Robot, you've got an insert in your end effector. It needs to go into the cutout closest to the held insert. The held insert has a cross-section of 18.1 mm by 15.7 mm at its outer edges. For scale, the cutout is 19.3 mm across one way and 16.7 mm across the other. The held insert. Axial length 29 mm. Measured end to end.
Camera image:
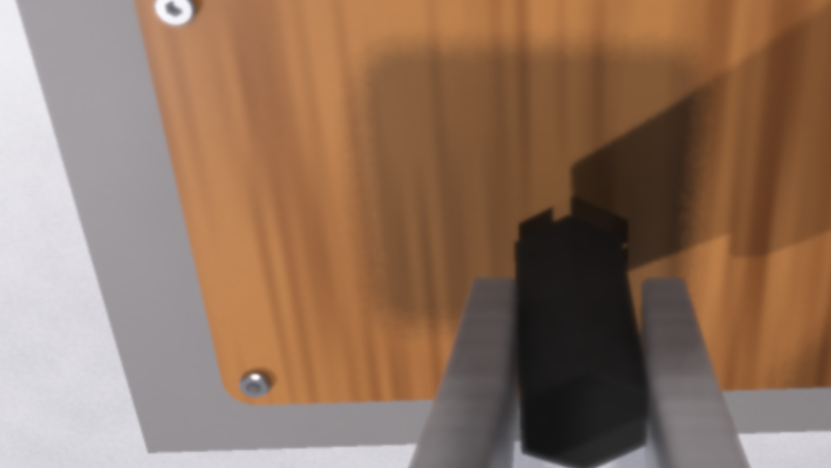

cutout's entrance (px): (574, 247)
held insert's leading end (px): (567, 261)
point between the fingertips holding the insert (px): (579, 330)
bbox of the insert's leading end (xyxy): [514, 215, 620, 304]
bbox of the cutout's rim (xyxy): [518, 198, 629, 293]
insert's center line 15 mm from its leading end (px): (575, 336)
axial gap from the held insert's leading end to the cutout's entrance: 3.0 mm
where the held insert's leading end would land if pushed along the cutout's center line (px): (567, 248)
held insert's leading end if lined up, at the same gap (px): (574, 260)
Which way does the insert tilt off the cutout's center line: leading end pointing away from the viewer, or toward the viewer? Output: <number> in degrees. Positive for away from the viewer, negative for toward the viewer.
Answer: -1
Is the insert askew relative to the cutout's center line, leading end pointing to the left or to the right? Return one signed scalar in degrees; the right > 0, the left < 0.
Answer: -3
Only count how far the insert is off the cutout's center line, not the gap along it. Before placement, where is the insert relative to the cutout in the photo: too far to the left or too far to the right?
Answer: It's too far to the left.
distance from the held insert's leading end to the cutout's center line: 1.1 mm
